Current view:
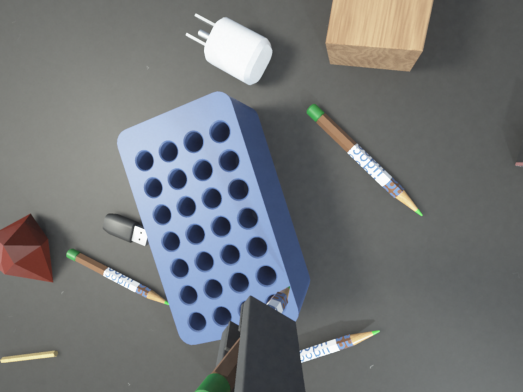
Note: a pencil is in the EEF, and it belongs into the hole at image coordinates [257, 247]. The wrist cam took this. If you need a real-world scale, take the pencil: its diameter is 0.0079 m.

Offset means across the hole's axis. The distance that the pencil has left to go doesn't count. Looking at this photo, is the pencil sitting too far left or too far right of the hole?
It's sitting too far right.
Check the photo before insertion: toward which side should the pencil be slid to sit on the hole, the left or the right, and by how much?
The left, 18.6 mm
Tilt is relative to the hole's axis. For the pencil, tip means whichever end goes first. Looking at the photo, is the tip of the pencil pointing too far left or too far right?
It's pointing too far right.
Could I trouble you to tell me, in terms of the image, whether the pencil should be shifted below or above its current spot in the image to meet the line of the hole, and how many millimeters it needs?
Above, 18.6 mm
